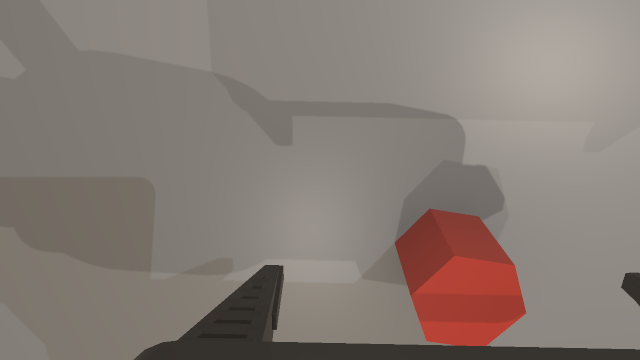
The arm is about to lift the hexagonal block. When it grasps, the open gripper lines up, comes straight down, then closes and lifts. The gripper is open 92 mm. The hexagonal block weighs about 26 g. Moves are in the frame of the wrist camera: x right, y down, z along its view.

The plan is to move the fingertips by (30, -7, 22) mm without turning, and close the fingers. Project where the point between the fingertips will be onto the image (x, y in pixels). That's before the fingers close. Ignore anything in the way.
(526, 238)

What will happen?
A finger catches its edge, and pushes it aside.
